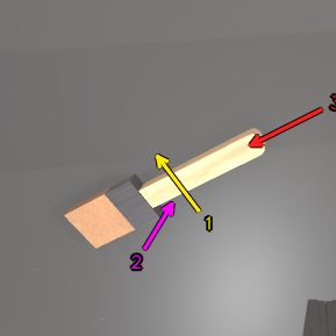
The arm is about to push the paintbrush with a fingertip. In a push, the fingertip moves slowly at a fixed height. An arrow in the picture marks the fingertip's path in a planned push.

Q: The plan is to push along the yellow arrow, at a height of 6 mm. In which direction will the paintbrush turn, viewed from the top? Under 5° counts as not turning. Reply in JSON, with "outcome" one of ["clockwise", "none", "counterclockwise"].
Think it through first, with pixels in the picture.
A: The push goes from (198, 210) to (157, 156).
In the picture, it goes mostly up.
The center of mass is at (151, 194).
The push's line passes right of the center of mass.
Pushing up, right of the center of mass, turns it counterclockwise.
Answer: {"outcome": "counterclockwise"}
